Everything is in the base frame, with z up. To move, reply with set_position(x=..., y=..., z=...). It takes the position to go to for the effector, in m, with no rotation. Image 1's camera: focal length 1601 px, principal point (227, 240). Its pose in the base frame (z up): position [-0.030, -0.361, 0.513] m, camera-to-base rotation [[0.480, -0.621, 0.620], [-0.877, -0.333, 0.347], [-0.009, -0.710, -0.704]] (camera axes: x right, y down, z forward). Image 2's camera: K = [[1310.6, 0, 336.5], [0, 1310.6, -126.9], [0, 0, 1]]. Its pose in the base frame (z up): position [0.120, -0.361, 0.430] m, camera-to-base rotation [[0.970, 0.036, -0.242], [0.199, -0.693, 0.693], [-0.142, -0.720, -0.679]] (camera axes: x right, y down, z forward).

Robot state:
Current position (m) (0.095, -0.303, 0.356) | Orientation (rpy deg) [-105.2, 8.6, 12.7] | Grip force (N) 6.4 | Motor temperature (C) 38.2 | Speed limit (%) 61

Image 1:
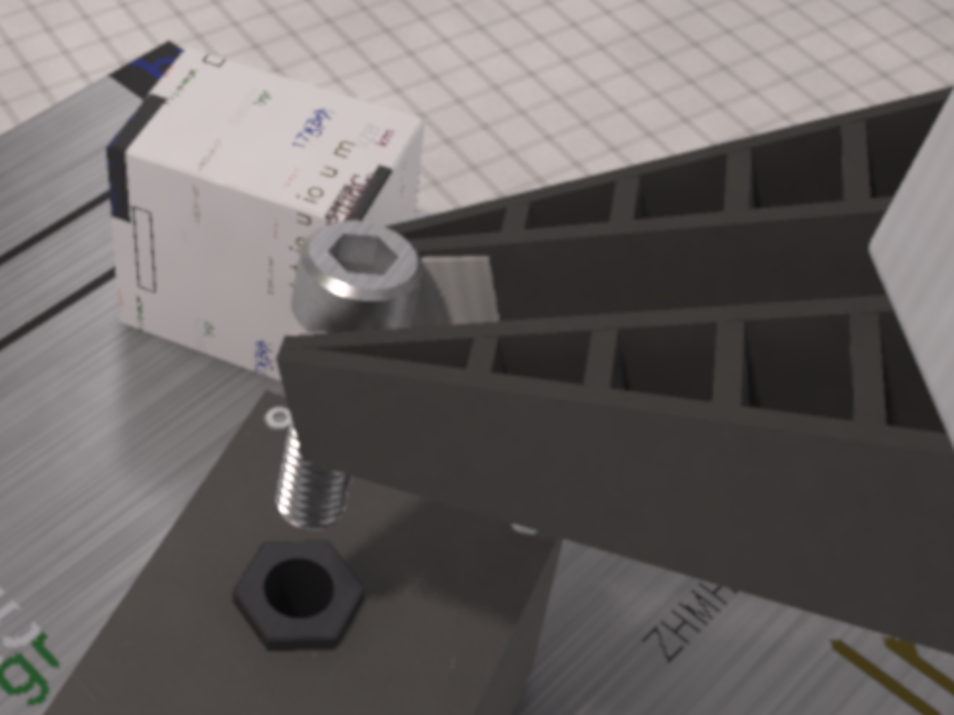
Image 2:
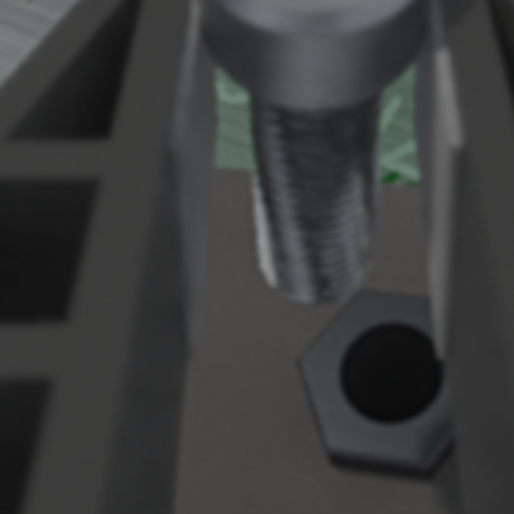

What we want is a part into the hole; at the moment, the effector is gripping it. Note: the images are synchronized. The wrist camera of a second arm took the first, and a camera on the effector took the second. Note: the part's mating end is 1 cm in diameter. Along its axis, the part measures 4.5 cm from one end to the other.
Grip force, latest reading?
6.4 N

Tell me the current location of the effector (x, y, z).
(0.095, -0.303, 0.356)

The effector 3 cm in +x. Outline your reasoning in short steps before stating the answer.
Now at (0.095, -0.303, 0.356)
Move by (0.030, 0.000, 0.000)
x: 0.095 + 0.030 = 0.125
y: -0.303 + 0.000 = -0.303
z: 0.356 + 0.000 = 0.356
=> set_position(x=0.125, y=-0.303, z=0.356)
